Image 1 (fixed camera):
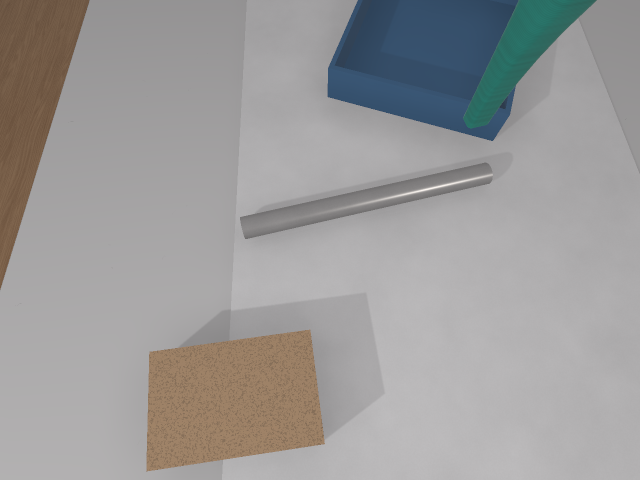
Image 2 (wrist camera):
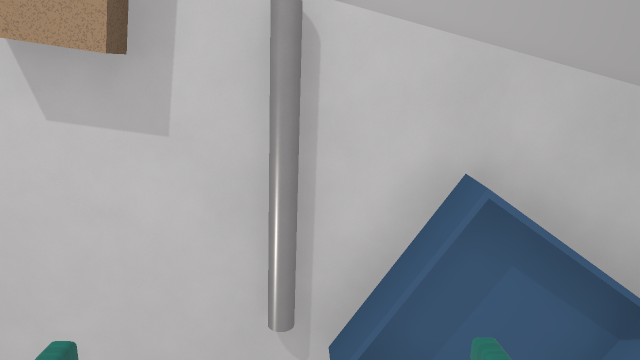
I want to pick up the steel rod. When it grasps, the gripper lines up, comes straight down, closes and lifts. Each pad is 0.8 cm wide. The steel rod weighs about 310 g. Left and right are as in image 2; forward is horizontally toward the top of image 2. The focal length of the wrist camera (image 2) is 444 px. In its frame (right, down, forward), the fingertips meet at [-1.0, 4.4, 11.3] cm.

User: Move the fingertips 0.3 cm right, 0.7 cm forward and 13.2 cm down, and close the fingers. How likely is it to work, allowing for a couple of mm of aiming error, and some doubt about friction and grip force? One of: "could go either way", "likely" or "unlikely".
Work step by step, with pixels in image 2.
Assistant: Open fingertips: [200, 184] and [386, 186]
Their height above the table: 2.2 cm
Way in: clear.
Between the pads: nothing. They close 0.6 cm short of it.
Answer: unlikely
